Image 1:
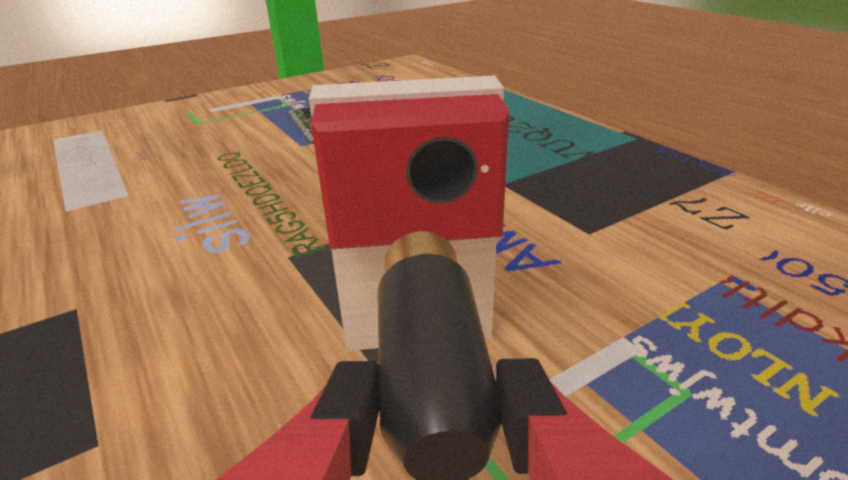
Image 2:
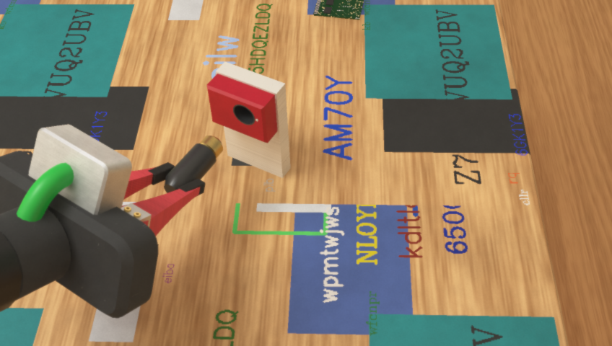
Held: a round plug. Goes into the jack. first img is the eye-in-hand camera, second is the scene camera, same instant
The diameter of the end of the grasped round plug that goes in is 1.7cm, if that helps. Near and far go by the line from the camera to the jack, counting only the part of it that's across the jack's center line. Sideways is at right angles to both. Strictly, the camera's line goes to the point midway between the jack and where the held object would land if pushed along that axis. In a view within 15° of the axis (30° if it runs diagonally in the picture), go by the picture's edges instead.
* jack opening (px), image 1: (442, 171)
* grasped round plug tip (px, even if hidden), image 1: (419, 256)
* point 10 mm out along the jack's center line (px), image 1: (446, 187)
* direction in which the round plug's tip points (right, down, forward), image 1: [-0.09, -0.54, 0.83]
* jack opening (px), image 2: (243, 114)
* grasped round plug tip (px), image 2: (215, 142)
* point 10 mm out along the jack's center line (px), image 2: (236, 123)
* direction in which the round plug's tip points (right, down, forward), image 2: [0.50, -0.65, 0.58]
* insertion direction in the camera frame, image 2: [0.49, -0.65, 0.58]
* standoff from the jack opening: 27.2 mm
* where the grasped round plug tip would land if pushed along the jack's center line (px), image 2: (235, 119)
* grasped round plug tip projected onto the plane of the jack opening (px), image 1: (412, 202)

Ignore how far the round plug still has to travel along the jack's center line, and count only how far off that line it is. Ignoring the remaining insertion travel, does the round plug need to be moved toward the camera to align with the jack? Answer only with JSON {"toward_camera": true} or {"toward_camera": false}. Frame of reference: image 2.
{"toward_camera": true}

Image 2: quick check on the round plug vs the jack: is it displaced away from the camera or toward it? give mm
away from the camera, 12.1 mm

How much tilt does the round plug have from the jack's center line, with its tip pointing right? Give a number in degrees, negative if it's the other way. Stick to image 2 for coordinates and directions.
0

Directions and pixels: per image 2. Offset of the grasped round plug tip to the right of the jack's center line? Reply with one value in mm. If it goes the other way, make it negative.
-2.4

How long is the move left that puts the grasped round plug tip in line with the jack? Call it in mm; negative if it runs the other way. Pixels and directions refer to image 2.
-2.4

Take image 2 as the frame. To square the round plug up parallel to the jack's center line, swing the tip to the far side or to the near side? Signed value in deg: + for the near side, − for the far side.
0
